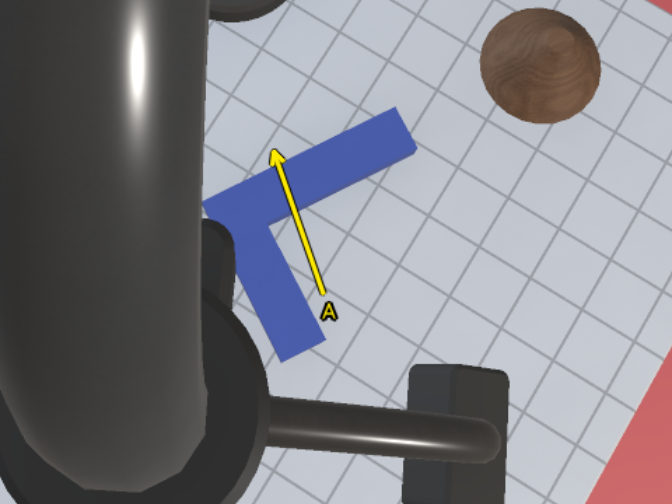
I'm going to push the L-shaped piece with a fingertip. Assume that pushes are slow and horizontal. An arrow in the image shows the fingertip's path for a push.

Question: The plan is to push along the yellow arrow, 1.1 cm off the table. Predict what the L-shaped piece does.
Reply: It slides along with almost no turn.
